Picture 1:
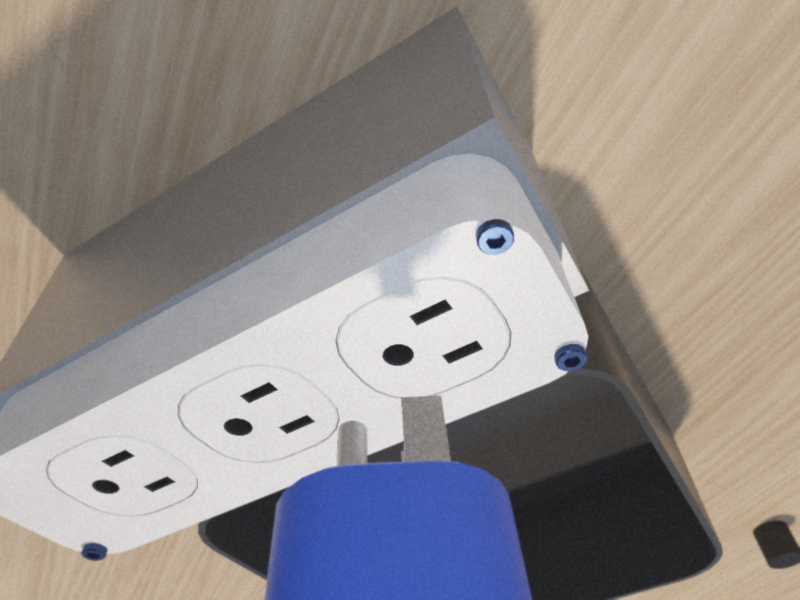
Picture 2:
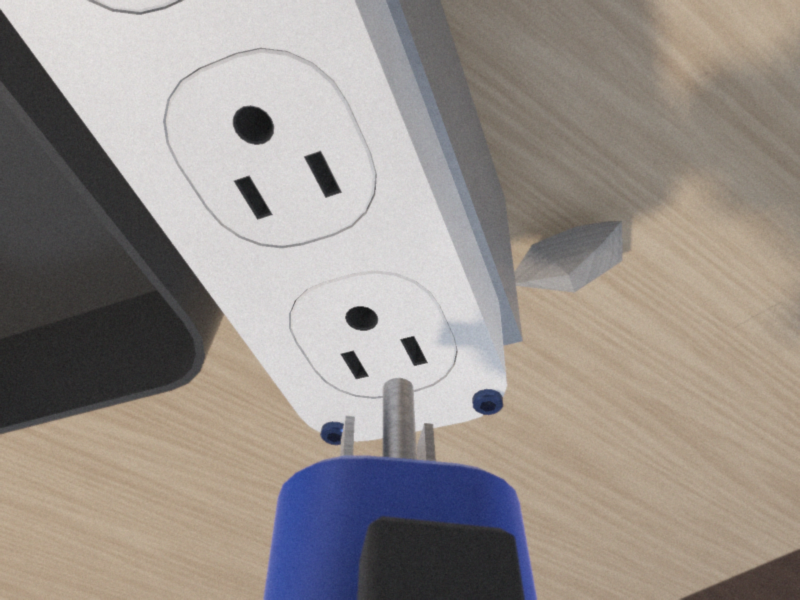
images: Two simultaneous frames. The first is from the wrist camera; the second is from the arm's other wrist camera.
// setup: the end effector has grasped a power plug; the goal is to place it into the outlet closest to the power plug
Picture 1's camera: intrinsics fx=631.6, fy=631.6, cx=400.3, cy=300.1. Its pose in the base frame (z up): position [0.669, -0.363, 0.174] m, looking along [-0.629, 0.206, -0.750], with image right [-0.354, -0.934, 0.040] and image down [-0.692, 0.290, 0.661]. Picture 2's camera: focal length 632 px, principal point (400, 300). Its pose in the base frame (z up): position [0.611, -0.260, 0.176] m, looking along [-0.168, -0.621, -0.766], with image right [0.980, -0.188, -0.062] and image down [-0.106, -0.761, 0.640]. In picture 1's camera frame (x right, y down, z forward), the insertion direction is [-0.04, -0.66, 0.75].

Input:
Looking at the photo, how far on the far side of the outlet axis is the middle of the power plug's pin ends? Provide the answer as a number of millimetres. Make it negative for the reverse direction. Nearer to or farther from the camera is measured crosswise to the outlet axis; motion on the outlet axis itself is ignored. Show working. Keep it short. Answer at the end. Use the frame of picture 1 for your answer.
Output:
Picture 1: leading end at (388, 426), outlet at (424, 343)
Picture 2: leading end at (391, 410), outlet at (373, 340)
Let g be the gap along the axis, d the offset away from picture 1's camera, and s the offset to the right in picture 1
s ≈ -7.1 mm
In picture 1 it looks 12.9 mm out along the axis: 0.71 g + 0.7 d + 0.03 s = 12.9
In picture 2 it looks 4.3 mm across the axis (right is positive): -1.0 d = 4.3
Solving: g = 22.7 mm, d = -4.3 mm
=> -4.3

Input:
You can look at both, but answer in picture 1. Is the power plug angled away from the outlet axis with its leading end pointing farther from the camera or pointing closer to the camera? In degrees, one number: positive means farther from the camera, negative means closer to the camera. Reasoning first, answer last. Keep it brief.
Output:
If it were straight, the power plug would be seen about 53° from end-on
It's seen about 48° from end-on
Its tail end leans 53 - 48 = 5° closer to the camera, so its leading end points farther from the camera
=> 5

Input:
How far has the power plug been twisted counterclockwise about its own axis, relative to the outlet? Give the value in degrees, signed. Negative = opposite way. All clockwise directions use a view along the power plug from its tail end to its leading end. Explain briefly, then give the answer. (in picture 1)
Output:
Across its leading end, its midline runs from (338, 428) to (439, 424)
Matched to the outlet, that would run from (347, 446) to (432, 406)
So it's rolled about 31° clockwise
=> -31
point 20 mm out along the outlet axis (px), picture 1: (432, 427)
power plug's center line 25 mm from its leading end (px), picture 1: (395, 571)
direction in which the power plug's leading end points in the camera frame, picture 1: [-0.05, -0.59, 0.80]
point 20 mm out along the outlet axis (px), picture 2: (362, 422)
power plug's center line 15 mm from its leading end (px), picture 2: (392, 494)
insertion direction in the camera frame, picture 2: [0.06, -0.64, 0.77]
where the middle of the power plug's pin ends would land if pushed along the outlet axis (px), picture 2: (400, 315)
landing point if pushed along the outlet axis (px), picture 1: (385, 329)

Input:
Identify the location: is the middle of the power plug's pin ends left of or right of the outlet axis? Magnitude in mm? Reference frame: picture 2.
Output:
right, 4.5 mm

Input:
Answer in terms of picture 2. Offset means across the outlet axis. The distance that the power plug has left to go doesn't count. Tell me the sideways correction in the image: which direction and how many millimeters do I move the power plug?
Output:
Left, 4.5 mm
